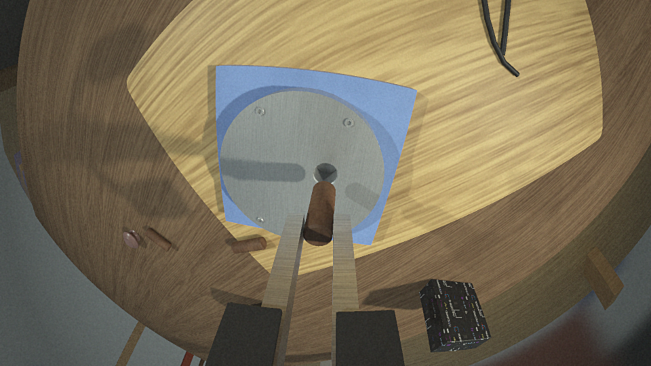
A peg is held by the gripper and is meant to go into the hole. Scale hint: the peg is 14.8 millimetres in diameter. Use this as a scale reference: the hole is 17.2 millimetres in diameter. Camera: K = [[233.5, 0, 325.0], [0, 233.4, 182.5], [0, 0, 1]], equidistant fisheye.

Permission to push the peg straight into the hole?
No. Shift the peg 0.0010 m left. Then slide it straight in.
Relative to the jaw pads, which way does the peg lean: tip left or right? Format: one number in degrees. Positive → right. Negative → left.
2
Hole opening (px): [325, 174]
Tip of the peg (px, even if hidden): [324, 190]
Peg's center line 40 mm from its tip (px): [318, 232]
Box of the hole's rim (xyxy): [313, 163, 337, 184]
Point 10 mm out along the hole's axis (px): [324, 181]
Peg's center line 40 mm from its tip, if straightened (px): [317, 232]
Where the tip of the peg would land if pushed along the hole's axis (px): [326, 174]
